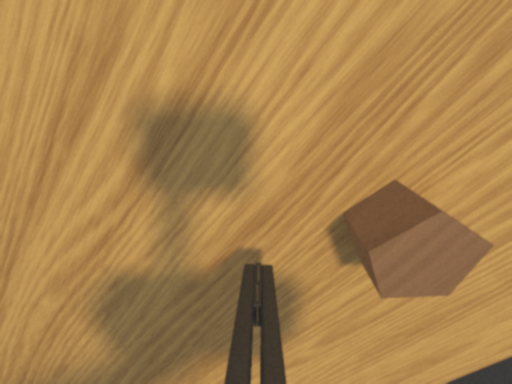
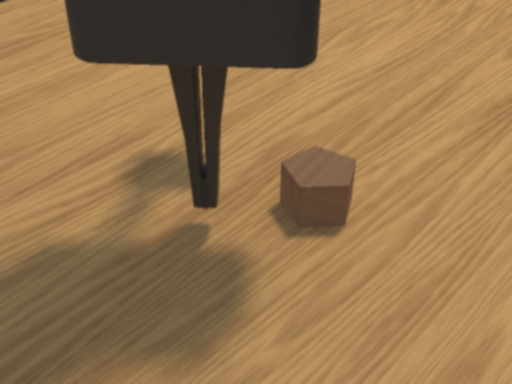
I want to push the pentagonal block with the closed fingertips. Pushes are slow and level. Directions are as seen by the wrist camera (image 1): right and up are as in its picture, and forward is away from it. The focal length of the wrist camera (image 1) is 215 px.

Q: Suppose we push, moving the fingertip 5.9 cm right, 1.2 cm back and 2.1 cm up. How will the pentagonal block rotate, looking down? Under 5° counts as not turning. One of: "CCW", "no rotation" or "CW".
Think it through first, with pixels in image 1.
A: The push goes from (258, 272) to (395, 234).
In image 1, it goes mostly right.
The center of mass is at (403, 239). Projected to the push's height, it's at (406, 242).
The push's line passes above the center of mass.
Pushing right, above the center of mass, turns it clockwise.
Answer: CW

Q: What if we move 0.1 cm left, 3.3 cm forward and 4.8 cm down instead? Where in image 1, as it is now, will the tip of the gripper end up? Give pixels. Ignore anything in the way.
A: (255, 329)

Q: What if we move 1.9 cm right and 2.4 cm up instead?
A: (297, 223)
